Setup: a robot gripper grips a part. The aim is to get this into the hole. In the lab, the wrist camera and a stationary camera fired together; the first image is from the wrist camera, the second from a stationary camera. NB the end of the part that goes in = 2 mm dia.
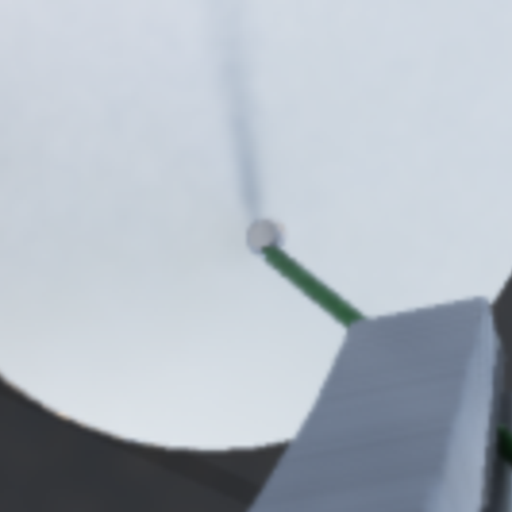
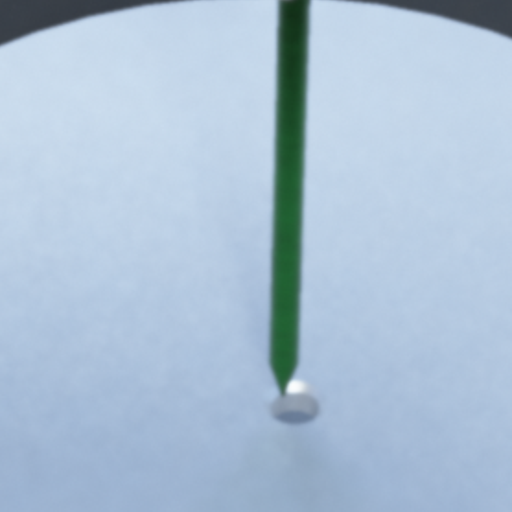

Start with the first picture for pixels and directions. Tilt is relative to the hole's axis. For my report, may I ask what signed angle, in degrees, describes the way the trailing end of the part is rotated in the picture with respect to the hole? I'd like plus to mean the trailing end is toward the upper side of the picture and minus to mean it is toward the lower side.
-2°
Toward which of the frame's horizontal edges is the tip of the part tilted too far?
Toward the top edge
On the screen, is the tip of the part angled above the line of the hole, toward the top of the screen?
Yes
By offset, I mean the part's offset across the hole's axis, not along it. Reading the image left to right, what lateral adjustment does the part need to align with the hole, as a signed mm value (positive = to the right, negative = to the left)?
+1 mm
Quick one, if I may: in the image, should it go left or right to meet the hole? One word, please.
right
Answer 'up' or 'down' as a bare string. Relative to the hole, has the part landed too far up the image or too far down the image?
down
